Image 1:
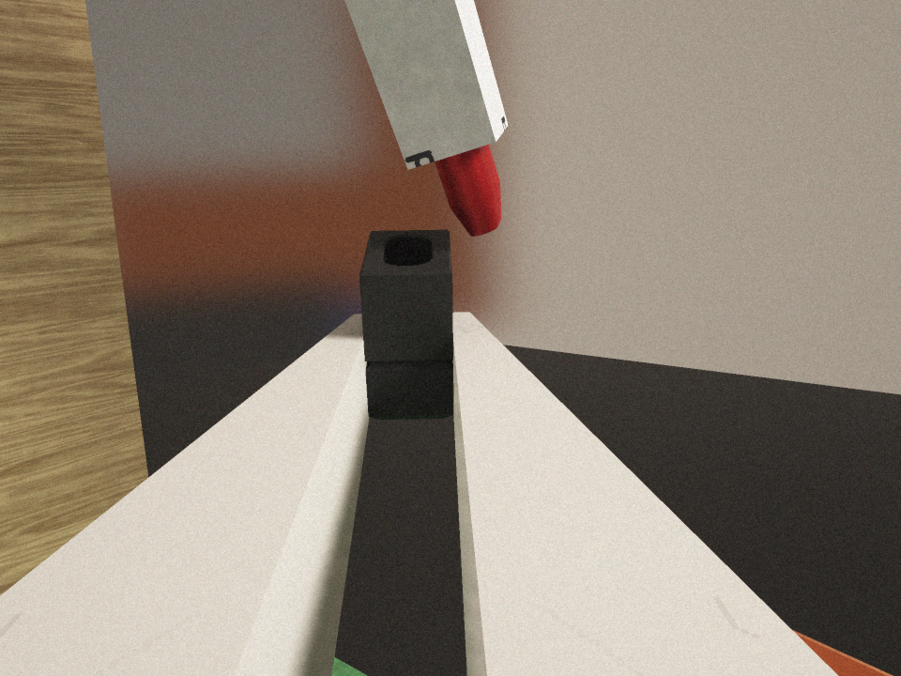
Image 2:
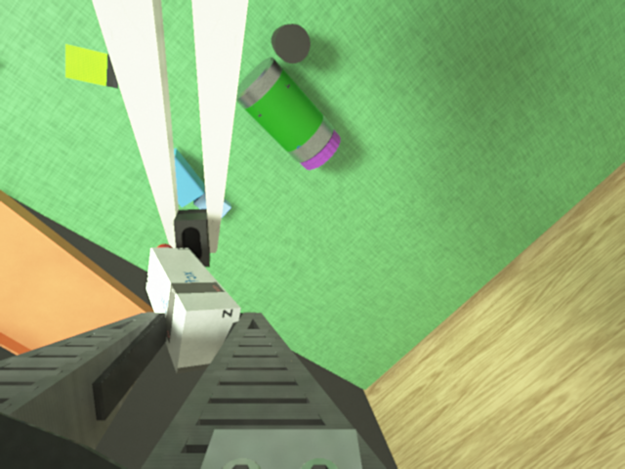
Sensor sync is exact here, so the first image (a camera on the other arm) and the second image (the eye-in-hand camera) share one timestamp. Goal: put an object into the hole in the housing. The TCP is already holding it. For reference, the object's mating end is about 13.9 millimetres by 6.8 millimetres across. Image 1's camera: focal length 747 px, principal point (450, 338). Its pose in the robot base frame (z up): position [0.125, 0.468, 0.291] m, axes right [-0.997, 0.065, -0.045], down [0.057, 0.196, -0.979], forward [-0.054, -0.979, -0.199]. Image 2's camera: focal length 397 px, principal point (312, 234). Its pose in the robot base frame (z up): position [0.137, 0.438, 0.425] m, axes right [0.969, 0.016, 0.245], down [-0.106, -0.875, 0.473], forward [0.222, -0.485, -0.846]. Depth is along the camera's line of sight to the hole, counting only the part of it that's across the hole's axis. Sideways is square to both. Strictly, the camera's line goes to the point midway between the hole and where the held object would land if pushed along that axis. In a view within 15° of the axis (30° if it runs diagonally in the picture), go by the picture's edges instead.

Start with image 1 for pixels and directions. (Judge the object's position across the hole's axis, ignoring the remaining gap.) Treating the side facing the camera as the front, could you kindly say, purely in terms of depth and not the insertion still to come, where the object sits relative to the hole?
Behind it
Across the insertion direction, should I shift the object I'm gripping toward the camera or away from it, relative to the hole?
I should shift it toward the camera.
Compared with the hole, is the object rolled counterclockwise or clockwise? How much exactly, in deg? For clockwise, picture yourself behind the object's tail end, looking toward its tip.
11 deg clockwise
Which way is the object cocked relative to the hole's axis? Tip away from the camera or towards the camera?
towards
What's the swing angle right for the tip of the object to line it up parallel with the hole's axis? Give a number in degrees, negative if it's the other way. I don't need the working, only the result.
-18
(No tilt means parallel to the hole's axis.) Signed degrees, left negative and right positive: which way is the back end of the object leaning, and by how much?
-18°
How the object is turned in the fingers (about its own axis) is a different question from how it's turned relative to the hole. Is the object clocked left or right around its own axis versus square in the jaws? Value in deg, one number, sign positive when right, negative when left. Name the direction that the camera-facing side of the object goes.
-14
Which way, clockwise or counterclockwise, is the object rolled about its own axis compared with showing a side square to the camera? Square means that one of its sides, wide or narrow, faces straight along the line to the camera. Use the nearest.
clockwise
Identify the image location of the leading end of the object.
(486, 226)
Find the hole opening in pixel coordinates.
(407, 249)
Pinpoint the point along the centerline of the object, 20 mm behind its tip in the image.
(443, 93)
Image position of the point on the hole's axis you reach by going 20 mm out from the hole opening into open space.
(402, 108)
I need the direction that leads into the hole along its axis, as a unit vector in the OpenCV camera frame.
[0.01, 0.91, 0.42]
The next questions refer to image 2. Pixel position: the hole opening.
(191, 244)
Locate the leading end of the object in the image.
(160, 256)
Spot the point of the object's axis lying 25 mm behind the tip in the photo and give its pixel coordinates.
(175, 282)
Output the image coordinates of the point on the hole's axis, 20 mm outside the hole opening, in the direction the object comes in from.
(188, 260)
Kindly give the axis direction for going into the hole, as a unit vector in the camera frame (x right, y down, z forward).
[-0.22, -0.26, 0.94]
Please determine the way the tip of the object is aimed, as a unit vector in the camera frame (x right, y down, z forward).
[-0.51, -0.30, 0.80]
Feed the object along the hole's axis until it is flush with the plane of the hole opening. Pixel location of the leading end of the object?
(161, 254)
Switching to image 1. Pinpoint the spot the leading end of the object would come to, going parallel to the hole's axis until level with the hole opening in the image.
(485, 241)
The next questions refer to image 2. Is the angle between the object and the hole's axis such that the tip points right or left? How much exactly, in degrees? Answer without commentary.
18 deg left
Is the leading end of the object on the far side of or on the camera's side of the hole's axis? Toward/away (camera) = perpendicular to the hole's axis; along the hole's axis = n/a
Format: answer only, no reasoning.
far side
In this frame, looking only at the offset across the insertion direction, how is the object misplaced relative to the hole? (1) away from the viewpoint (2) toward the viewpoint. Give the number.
1
